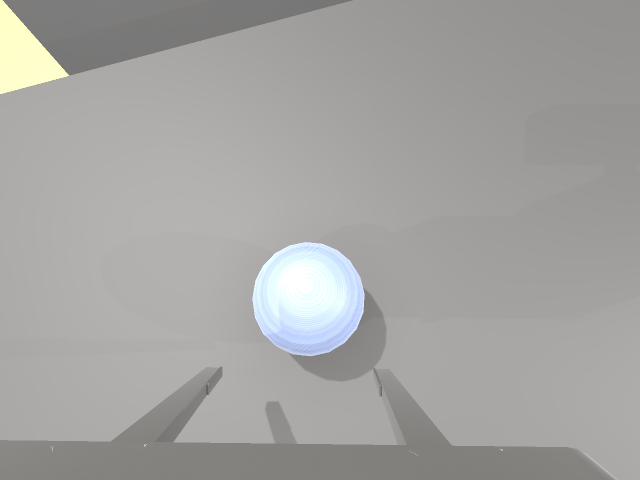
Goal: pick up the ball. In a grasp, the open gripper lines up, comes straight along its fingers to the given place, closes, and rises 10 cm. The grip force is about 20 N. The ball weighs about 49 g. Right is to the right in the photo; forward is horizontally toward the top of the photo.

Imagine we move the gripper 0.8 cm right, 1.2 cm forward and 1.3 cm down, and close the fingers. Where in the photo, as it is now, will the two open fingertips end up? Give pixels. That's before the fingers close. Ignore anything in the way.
(250, 343) and (385, 345)

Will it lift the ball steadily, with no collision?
No.

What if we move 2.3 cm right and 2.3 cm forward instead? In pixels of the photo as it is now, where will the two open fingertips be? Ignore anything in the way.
(280, 315) and (423, 316)

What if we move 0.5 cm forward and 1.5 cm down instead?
(232, 358) and (368, 359)

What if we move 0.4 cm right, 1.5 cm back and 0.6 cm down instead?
(232, 408) and (381, 410)

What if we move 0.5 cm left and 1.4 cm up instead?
(198, 372) and (364, 373)

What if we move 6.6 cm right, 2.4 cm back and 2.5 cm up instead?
(400, 451) and (596, 453)

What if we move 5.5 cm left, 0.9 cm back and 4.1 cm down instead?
(137, 387) and (256, 388)

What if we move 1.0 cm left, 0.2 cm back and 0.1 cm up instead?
(197, 376) and (348, 378)
